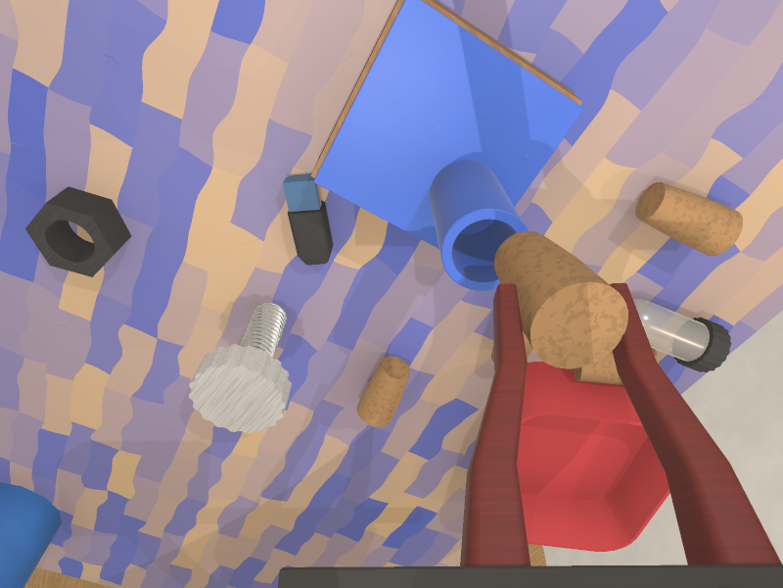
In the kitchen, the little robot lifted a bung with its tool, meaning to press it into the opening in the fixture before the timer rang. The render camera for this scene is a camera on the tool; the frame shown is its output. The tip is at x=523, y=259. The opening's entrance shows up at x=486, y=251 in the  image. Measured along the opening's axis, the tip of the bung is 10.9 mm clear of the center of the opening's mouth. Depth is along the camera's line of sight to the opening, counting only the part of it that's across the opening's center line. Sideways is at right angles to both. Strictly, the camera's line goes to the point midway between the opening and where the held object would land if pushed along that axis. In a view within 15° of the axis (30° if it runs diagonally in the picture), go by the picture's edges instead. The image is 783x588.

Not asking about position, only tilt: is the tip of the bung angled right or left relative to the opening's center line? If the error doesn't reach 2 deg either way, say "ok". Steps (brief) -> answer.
Tip at x=523, y=259
30 mm back along its center line: x=560, y=303
If it were straight, that would be at x=549, y=308
The difference has a component of 11.9 px right
At about 3.89 px/mm, that's 11.9 / 3.89 = 3.1 mm
Its rear end leans asin(3.1 / 30) = 6° that way, so its tip points left
Answer: left
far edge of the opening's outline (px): x=499, y=279
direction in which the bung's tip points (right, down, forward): [-0.09, -0.45, 0.89]
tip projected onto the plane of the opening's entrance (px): x=516, y=245
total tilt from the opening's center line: 6 deg
